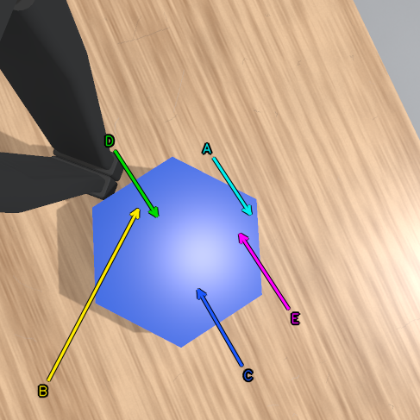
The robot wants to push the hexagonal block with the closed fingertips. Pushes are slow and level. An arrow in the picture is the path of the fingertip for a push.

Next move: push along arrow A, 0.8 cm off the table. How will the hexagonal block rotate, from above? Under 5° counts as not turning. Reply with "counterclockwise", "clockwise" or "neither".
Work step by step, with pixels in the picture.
The push goes from [213, 158] to [250, 213].
In the picture, it goes mostly down.
The center of mass is at [179, 251].
The push's line passes right of the center of mass.
Pushing down, right of the center of mass, turns it clockwise.
Answer: clockwise
